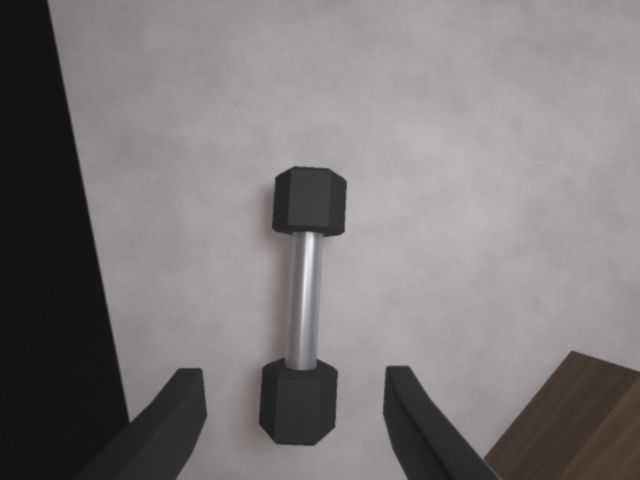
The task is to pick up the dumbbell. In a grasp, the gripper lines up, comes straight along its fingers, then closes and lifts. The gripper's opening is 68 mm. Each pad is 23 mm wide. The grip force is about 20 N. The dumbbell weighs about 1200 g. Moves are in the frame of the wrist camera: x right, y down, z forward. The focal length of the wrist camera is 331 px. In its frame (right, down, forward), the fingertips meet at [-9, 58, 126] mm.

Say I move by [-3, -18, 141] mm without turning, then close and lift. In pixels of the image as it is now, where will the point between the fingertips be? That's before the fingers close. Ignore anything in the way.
[304, 289]

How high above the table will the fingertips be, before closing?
12 mm

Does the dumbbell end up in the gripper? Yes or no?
Yes

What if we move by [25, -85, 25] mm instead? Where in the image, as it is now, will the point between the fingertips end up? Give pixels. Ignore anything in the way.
[354, 181]

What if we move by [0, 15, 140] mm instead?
[308, 331]

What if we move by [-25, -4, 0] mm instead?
[230, 382]

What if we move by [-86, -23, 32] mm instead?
[120, 313]
